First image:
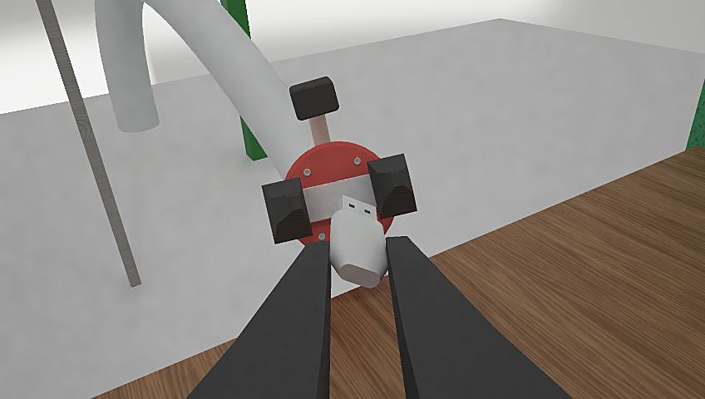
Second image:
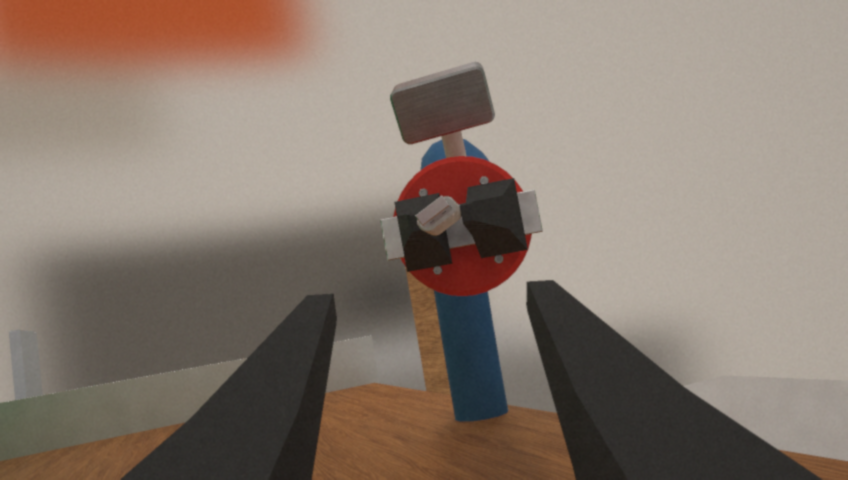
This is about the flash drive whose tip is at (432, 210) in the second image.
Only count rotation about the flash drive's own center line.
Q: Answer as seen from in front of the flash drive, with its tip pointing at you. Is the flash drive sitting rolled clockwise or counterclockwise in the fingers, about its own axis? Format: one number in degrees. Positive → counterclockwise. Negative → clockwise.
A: 26
